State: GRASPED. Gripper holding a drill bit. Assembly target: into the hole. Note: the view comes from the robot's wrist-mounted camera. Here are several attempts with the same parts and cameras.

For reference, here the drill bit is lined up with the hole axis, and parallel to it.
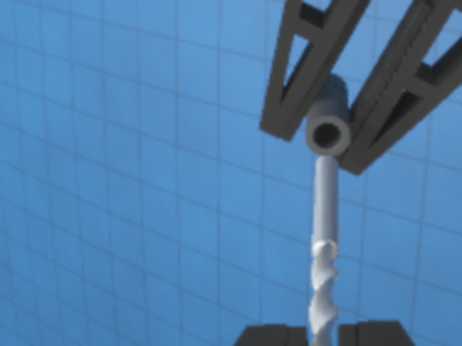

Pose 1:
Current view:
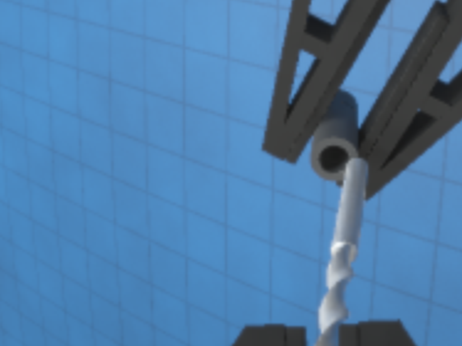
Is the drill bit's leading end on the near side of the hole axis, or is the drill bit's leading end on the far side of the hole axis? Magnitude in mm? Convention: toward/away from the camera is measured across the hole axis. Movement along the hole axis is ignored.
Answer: Far side, 1 mm

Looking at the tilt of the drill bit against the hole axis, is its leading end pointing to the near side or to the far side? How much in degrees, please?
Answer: 0°

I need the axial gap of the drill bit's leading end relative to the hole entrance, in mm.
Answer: 1 mm
